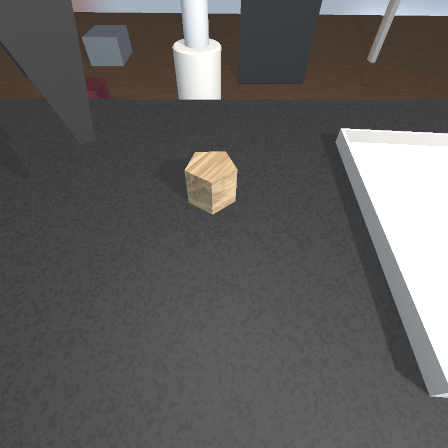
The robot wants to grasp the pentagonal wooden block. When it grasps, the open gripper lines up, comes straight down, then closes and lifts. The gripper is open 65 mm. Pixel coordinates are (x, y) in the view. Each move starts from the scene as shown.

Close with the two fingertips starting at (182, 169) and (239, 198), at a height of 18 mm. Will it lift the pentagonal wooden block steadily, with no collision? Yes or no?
Yes

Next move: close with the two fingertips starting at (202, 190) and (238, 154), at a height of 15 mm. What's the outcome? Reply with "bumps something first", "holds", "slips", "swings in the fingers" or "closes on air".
bumps something first

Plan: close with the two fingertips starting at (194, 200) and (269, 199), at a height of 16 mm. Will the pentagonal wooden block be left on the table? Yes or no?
Yes

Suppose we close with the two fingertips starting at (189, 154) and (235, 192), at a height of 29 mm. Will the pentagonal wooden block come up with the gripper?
Yes

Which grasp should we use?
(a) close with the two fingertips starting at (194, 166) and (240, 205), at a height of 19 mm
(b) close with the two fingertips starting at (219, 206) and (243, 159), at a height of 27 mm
(a)

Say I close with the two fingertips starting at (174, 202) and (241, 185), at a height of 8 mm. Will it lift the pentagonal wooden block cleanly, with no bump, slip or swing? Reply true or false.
true
